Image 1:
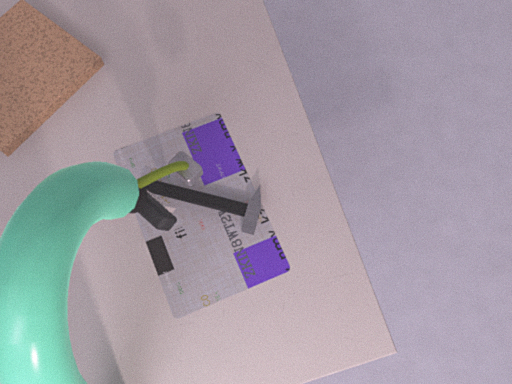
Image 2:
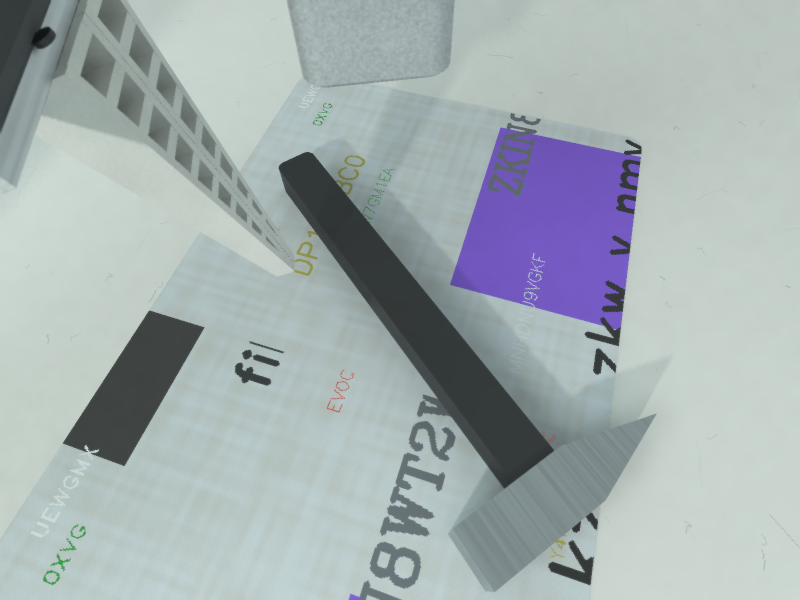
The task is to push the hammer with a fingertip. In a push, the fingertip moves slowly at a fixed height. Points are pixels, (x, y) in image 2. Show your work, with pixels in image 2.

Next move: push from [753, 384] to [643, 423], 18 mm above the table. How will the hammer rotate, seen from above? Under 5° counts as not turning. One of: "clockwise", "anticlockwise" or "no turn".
Center of mass: [521, 469]
The line of the push goes through the center of mass.
That leaves almost no lever to turn it.
Answer: no turn
